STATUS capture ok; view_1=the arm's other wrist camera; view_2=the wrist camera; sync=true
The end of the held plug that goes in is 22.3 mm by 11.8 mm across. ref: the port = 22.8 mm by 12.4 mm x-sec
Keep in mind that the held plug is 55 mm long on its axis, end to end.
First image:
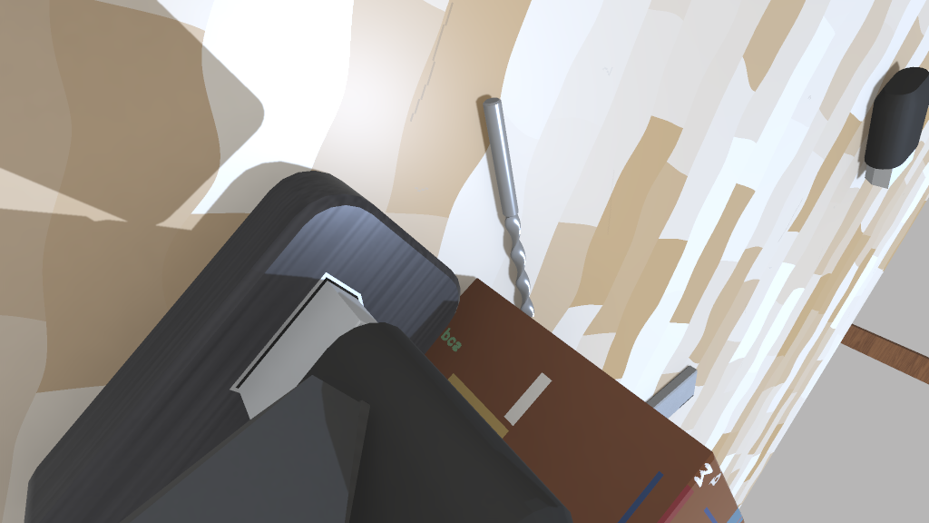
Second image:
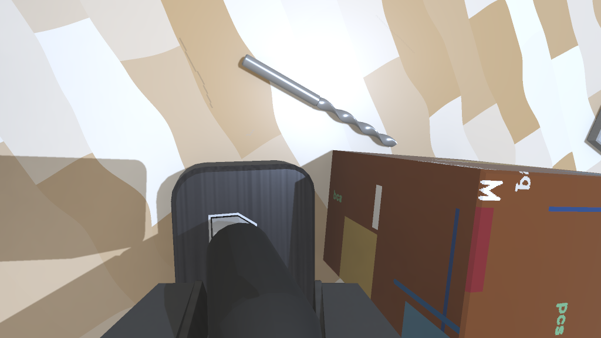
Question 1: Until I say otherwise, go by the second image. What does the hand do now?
It's lined up and straight, so slide it straight in.
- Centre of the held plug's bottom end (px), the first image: (310,346)
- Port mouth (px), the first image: (310,345)
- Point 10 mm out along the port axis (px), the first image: (331,379)
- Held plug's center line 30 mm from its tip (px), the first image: (390,473)
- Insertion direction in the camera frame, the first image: [-0.56, -0.41, 0.72]
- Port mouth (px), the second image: (234,253)
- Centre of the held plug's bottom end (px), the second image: (234,254)
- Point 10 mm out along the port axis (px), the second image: (237,267)
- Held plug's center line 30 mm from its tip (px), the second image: (249,309)
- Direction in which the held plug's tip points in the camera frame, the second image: [-0.30, -0.11, 0.95]
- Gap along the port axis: 0.2 mm
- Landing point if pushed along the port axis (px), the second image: (234,254)
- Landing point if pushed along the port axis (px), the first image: (309,346)
